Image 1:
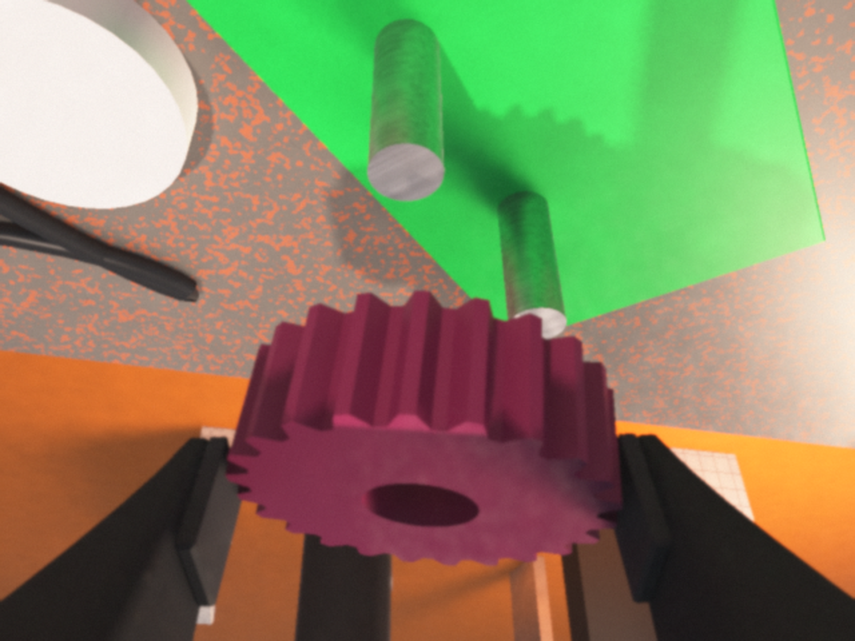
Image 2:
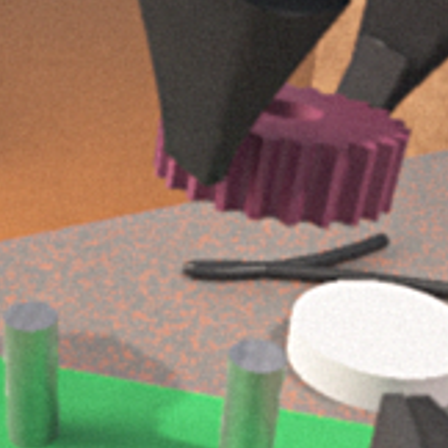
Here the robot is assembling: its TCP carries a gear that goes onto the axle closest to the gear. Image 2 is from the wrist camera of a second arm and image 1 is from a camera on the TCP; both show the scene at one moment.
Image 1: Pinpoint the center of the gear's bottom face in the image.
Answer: (431, 399)
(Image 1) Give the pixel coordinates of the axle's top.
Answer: (405, 173)
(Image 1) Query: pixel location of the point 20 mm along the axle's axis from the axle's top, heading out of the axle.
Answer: (404, 261)
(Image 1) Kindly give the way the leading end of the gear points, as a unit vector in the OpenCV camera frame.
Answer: [0.10, -0.81, 0.58]
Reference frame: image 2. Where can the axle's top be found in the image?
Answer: (257, 355)
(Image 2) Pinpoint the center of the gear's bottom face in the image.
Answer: (271, 180)
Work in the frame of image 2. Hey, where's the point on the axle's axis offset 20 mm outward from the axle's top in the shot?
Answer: (267, 280)
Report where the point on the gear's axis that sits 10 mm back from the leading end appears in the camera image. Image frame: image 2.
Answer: (280, 134)
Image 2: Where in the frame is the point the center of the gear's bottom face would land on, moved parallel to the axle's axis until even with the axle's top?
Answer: (248, 362)
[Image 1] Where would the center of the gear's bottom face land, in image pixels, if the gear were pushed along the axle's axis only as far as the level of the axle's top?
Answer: (427, 171)
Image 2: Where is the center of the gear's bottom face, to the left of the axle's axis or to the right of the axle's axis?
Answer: Left
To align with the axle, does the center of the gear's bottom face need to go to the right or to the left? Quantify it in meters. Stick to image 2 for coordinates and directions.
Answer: Right, 0.002 m
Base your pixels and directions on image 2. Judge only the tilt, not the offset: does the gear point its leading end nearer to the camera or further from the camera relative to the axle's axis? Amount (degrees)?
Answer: Nearer, 4°
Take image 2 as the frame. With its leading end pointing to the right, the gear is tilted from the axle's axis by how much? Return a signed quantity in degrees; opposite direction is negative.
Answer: -4
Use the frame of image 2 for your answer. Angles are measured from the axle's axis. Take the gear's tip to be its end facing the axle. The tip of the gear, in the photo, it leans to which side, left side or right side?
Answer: left
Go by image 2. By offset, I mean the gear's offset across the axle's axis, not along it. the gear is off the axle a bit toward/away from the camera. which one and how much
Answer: toward, 3 mm
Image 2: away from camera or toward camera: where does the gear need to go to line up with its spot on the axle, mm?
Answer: away from camera, 3 mm
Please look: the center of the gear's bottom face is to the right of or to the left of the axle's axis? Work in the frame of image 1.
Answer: Right
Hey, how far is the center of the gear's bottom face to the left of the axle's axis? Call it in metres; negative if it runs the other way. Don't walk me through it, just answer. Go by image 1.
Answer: -0.004
